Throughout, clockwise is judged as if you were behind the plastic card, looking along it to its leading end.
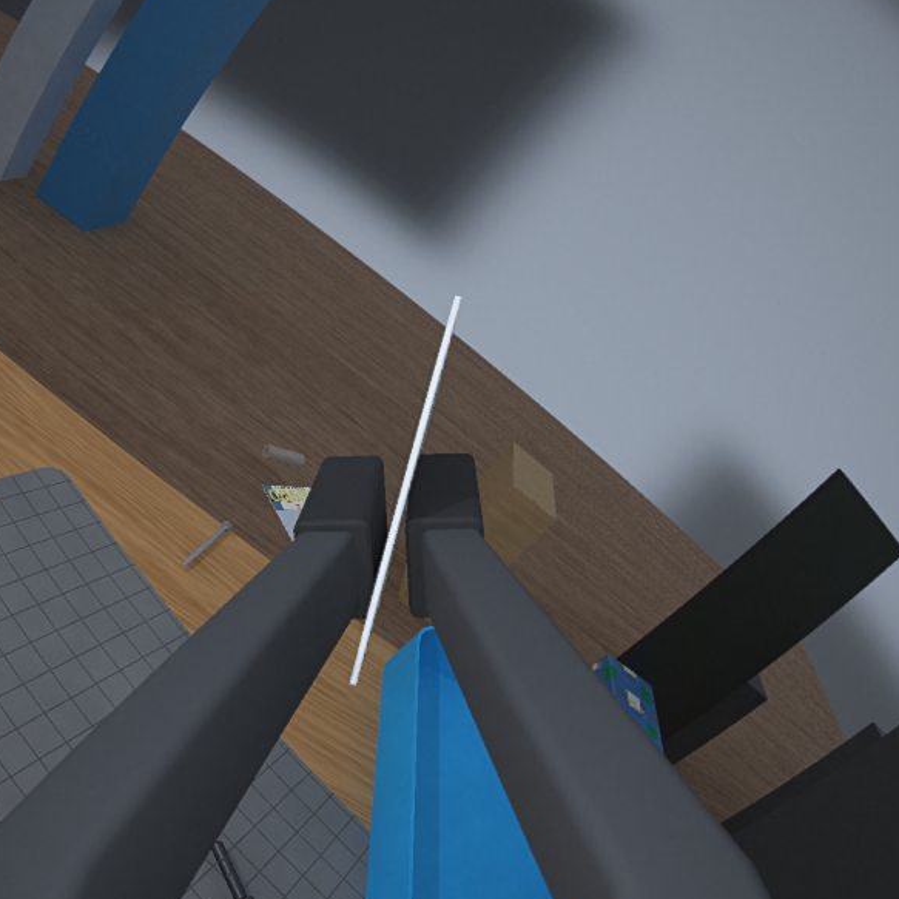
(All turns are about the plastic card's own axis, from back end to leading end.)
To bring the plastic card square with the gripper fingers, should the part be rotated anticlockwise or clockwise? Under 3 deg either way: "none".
Anticlockwise
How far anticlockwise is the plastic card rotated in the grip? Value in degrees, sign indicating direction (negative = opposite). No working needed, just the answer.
-17
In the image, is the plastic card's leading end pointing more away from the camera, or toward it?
Away
